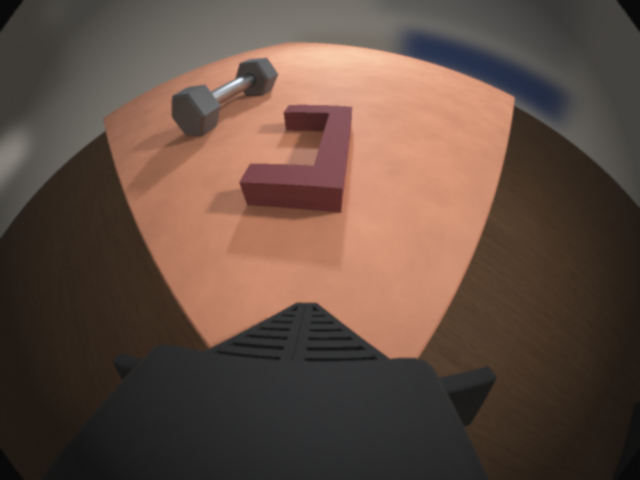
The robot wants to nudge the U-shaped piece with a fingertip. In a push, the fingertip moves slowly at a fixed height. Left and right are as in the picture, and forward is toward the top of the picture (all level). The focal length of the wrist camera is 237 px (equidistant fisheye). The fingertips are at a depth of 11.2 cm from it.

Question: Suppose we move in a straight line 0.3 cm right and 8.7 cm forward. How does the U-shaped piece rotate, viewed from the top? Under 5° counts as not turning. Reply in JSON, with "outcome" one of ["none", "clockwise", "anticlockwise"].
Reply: {"outcome": "none"}

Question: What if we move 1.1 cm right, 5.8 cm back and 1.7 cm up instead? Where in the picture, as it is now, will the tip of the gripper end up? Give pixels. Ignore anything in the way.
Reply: [331, 436]
